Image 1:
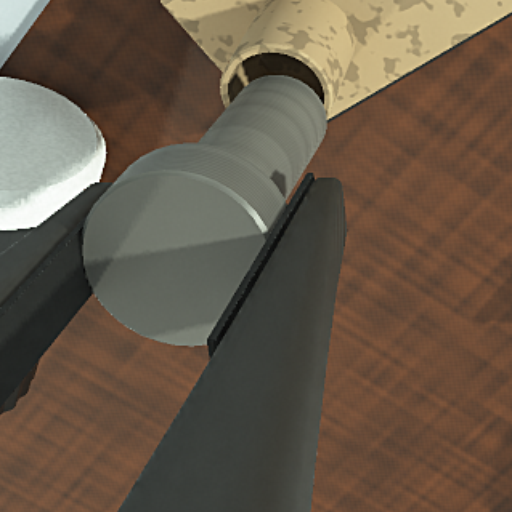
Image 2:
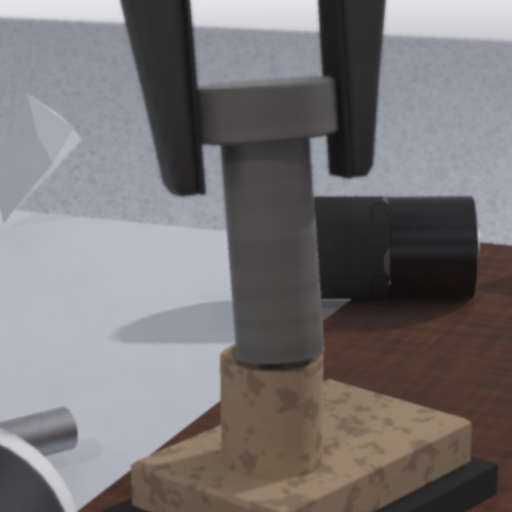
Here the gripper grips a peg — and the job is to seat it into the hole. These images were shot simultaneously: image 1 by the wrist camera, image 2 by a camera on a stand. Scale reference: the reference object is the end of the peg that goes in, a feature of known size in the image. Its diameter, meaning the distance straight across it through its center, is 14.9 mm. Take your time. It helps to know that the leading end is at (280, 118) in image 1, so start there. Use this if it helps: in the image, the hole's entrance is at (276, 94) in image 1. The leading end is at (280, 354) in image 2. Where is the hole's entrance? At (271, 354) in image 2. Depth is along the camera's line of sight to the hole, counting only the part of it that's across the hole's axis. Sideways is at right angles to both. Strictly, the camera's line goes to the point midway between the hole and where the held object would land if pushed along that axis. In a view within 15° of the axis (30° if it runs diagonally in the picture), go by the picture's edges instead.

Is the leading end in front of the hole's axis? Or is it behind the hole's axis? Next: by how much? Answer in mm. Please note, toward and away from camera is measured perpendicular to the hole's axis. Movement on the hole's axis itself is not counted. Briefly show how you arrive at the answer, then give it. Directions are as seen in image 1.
Image 1: leading end at (280, 118), hole at (276, 94)
Image 2: leading end at (280, 354), hole at (271, 354)
Let g be the gap along the axis, d the offset away from image 1's camera, and s the offset to the right in image 1
s ≈ 2.1 mm
In image 1 it looks 3.2 mm out along the axis: 0.55 g + 0.84 d - 0.01 s = 3.2
In image 2 it looks 0.0 mm out along the axis: 0.94 g - 0.33 d - 0.07 s = 0.0
Solving: g = 1.2 mm, d = 3.0 mm
So: 3.0 mm behind

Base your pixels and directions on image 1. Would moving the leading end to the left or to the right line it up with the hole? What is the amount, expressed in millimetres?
2.1 mm left

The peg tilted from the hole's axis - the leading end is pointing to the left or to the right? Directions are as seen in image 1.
Right

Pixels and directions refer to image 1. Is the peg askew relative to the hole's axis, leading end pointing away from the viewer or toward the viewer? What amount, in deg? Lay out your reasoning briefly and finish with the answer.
Leading end at (280, 118)
30 mm back along its center line: (218, 204)
If it were straight, that would be at (227, 233)
The difference has a component of 21.3 px toward the viewer
At about 5.98 px/mm, that's 21.3 / 5.98 = 3.6 mm
Its tail end leans asin(3.6 / 30) = 7° that way, so its leading end points away from the viewer
So: 7° away

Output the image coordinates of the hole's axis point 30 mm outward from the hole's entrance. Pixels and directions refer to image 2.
(269, 183)

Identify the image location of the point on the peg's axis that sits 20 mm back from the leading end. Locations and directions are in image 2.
(271, 236)

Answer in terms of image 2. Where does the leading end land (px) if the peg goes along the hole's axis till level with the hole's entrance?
(280, 360)

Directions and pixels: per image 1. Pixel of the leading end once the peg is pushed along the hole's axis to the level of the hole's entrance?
(281, 114)

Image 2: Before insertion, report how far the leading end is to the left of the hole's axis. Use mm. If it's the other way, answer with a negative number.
-1.5

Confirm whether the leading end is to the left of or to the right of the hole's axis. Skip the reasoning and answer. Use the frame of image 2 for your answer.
Right
